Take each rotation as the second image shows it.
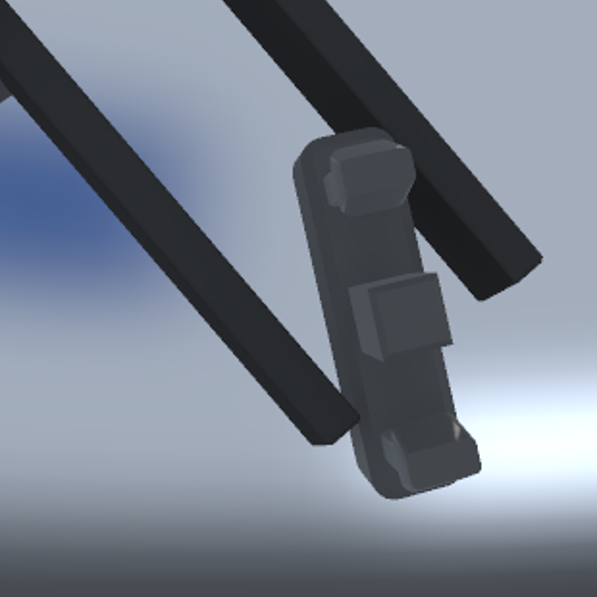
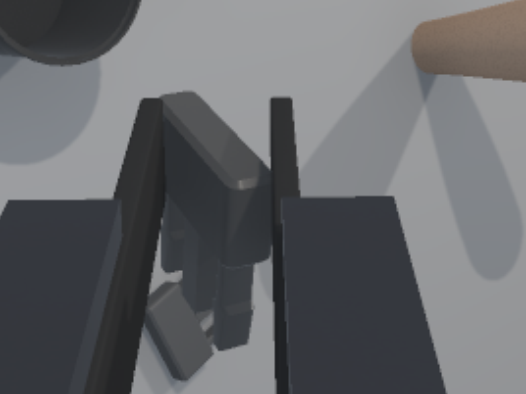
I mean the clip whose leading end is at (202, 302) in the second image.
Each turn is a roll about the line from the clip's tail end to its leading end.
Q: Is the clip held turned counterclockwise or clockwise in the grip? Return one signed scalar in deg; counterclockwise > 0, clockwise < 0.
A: 27

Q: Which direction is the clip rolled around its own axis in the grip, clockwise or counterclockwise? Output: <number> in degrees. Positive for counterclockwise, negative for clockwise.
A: 27
